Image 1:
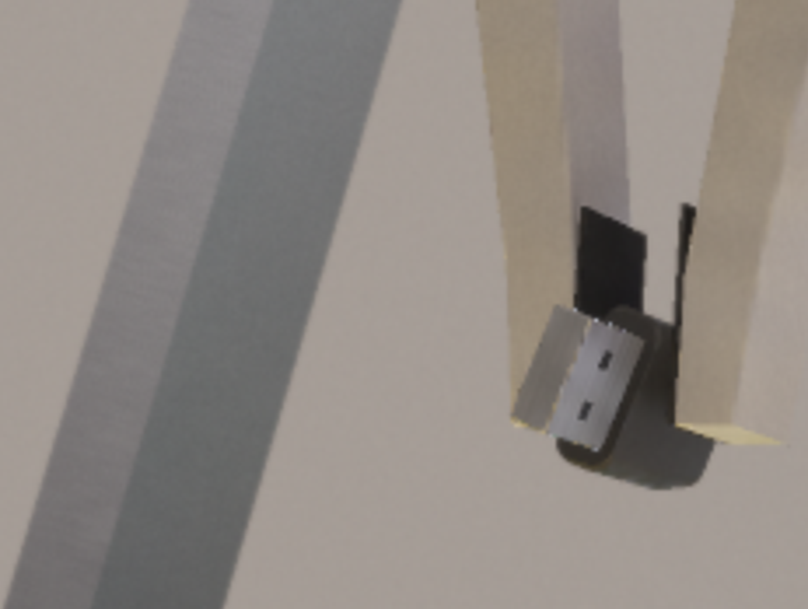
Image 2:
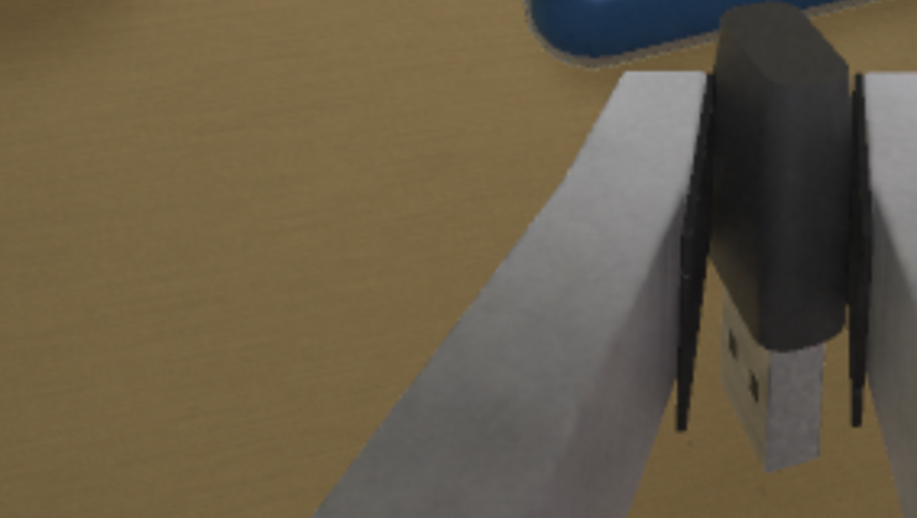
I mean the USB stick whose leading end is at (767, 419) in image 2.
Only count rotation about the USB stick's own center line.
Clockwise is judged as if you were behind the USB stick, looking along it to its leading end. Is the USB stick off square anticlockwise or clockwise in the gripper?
Anticlockwise
